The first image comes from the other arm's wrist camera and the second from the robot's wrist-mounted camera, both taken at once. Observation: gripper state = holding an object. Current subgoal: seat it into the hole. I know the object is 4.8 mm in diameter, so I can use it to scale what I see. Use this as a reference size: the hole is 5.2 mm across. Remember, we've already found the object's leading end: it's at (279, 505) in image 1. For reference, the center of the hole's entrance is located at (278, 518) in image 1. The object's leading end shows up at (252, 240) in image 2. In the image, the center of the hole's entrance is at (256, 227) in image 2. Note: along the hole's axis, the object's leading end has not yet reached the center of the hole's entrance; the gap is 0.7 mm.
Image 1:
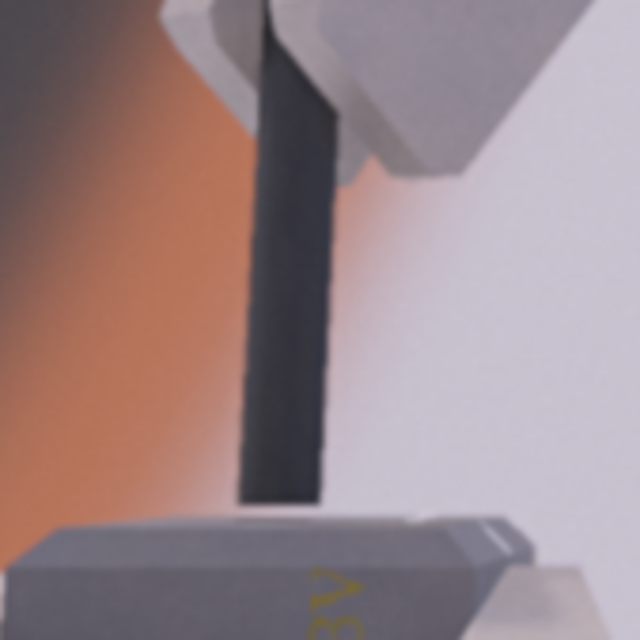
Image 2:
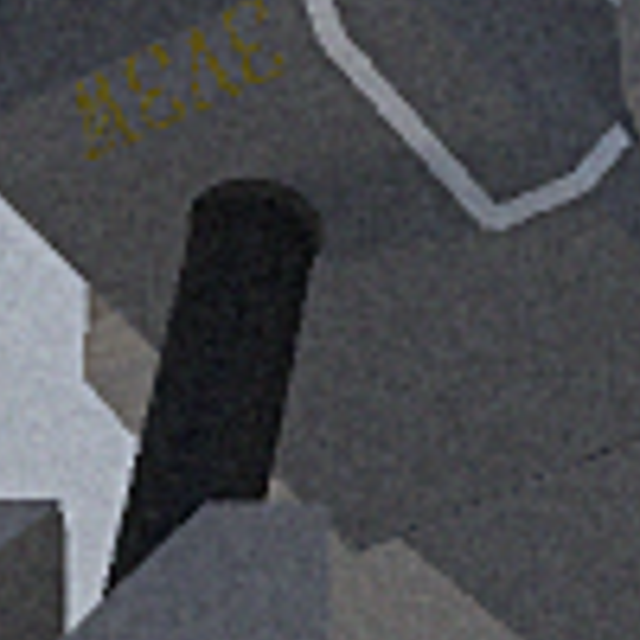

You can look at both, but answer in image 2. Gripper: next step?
It's lined up and straight, so guide it straight in.
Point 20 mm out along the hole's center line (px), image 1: (296, 169)
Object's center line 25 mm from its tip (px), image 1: (300, 73)
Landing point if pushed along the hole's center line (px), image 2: (255, 227)
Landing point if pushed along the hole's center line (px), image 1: (278, 518)
